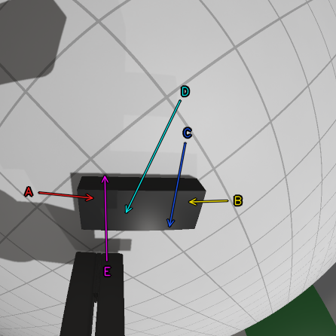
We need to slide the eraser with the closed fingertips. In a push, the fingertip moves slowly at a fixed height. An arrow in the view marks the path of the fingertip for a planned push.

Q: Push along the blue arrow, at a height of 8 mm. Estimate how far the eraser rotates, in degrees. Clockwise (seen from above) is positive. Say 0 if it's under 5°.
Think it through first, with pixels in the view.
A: The push goes from (185, 143) to (169, 226).
In the view, it goes mostly down.
The center of mass is at (141, 204).
The push's line passes right of the center of mass.
Pushing down, right of the center of mass, turns it clockwise.
Answer: 47
